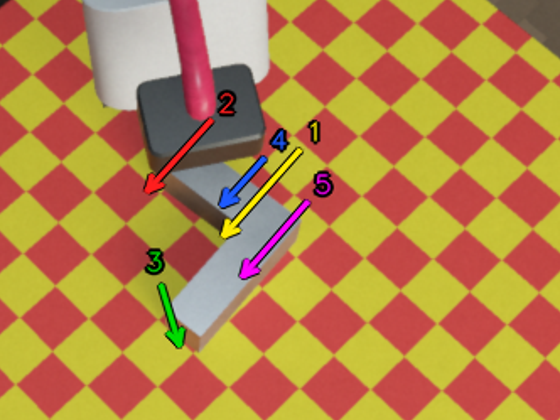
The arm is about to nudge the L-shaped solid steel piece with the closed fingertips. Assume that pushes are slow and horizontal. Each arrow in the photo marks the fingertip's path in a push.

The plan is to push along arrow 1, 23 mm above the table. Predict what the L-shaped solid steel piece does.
It slides along with almost no turn.
